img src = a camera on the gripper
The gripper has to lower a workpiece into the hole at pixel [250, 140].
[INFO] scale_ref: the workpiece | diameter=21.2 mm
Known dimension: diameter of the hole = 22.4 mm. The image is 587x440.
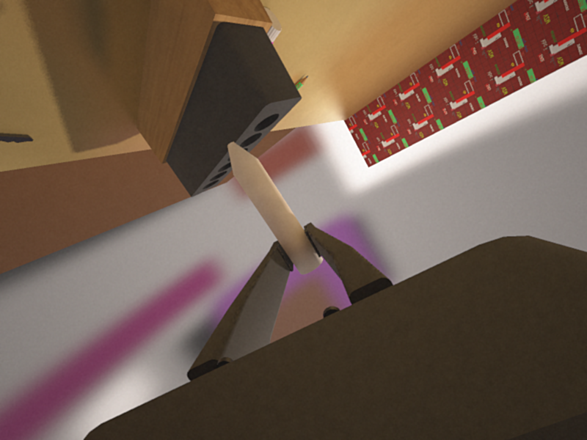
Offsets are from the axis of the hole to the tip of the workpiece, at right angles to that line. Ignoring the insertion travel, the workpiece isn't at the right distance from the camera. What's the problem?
It's too close to the camera.

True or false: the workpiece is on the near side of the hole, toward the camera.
True

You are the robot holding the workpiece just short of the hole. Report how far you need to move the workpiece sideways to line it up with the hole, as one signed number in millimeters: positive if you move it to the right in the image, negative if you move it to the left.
+15 mm

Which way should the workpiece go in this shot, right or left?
It should go right.

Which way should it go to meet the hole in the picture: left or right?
Right
